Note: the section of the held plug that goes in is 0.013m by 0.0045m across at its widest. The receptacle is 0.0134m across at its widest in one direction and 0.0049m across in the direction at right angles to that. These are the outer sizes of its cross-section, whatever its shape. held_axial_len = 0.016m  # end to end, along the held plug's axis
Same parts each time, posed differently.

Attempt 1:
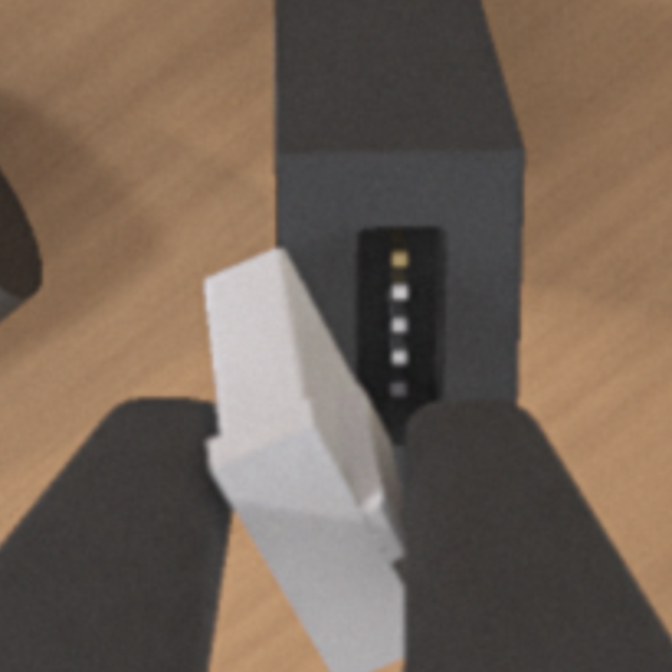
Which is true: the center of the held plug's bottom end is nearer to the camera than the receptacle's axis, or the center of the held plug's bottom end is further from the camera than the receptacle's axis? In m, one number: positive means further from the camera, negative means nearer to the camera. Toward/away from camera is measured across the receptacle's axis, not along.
-0.0020
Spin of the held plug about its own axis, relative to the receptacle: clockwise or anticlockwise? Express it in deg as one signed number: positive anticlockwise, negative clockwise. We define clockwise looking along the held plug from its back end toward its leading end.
24
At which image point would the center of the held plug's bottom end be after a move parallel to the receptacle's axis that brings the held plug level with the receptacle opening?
(290, 314)

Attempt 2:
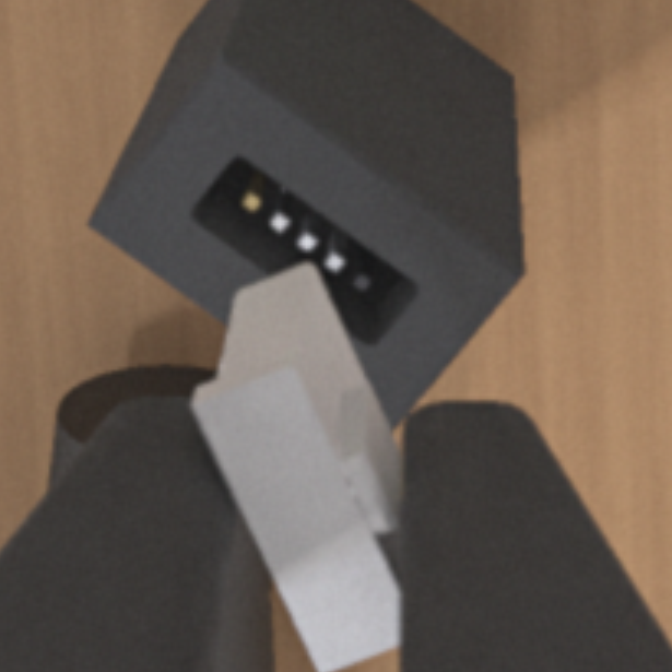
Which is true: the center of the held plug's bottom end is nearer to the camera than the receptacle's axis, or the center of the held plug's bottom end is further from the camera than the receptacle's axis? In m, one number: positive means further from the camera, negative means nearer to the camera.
0.0028
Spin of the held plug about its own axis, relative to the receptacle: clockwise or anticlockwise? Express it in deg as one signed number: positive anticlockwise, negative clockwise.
-29
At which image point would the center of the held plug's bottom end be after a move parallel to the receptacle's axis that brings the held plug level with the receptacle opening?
(335, 303)

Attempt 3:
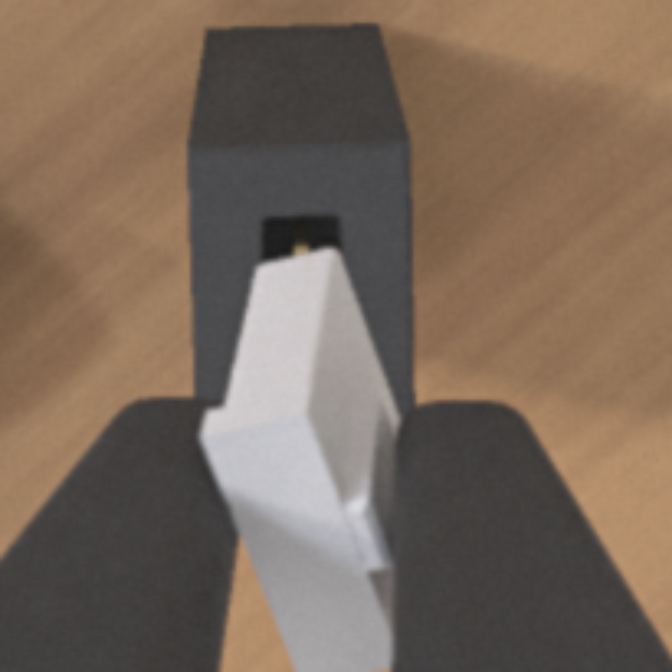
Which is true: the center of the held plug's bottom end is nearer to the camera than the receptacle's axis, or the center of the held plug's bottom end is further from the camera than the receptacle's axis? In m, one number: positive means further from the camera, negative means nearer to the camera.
-0.0030
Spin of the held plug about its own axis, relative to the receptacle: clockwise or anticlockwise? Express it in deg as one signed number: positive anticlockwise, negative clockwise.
16
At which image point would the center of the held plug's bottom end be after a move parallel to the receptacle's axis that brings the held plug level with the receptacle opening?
(327, 274)

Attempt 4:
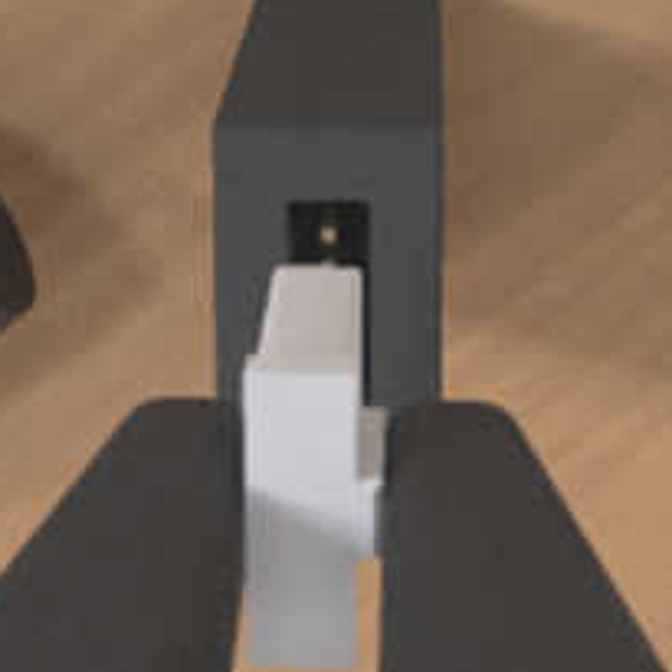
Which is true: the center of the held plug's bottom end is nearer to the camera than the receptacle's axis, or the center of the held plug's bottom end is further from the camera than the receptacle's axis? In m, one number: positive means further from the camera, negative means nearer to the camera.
-0.0001
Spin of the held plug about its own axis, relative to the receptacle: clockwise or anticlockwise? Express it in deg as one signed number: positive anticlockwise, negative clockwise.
0
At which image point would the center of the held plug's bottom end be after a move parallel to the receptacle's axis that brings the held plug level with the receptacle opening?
(326, 308)

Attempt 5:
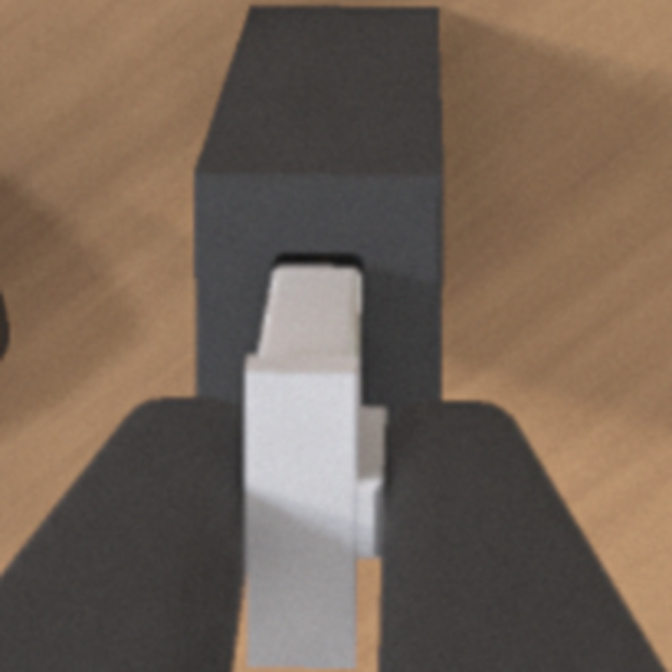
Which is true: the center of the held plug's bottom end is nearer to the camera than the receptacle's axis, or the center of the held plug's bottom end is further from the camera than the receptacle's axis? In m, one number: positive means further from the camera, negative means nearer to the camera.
0.0000
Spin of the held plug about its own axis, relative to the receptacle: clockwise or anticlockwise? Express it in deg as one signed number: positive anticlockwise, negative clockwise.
0
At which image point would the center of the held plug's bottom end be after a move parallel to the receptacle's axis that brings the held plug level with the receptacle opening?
(318, 371)

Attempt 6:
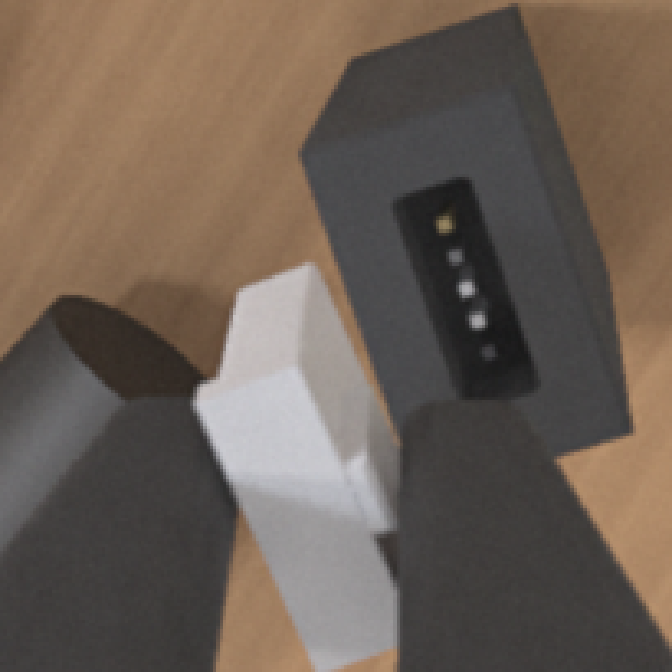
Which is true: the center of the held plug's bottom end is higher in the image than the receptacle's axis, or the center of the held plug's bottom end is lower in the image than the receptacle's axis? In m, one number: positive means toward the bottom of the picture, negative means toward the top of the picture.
0.0019
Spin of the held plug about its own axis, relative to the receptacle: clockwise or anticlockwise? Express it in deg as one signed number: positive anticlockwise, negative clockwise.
3
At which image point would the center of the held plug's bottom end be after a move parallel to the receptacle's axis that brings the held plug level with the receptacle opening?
(340, 326)

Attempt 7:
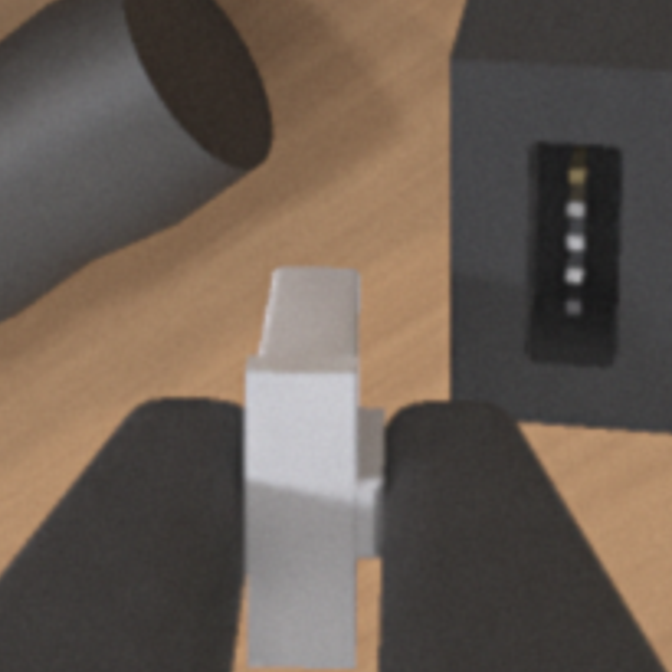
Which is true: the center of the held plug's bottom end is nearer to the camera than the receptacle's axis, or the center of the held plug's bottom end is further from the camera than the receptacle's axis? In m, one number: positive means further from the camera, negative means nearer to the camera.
0.0090
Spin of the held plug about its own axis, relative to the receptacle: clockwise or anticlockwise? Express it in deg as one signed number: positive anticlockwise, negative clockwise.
0
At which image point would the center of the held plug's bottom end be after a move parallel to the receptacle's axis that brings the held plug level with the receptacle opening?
(328, 345)

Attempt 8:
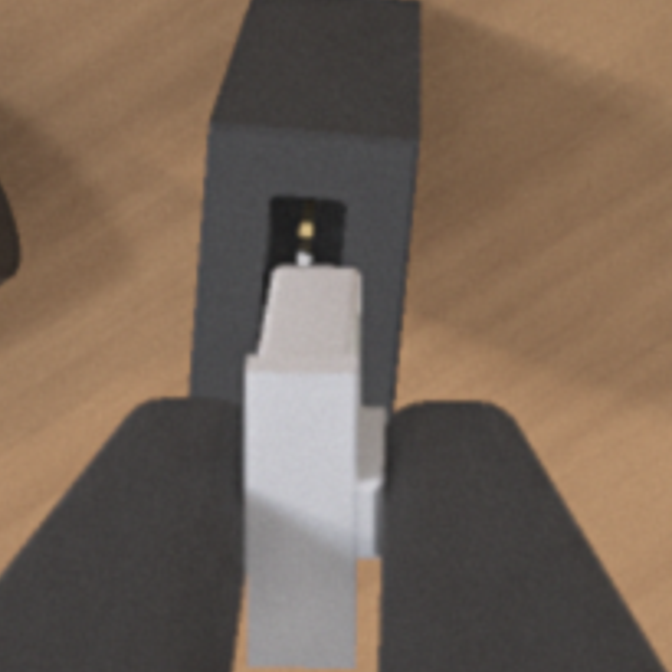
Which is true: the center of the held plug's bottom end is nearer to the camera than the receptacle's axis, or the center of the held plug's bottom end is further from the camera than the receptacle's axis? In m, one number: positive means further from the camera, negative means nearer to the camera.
-0.0039
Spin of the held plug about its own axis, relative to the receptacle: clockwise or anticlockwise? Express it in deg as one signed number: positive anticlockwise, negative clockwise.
5
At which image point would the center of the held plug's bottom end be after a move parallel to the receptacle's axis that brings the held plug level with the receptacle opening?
(333, 243)
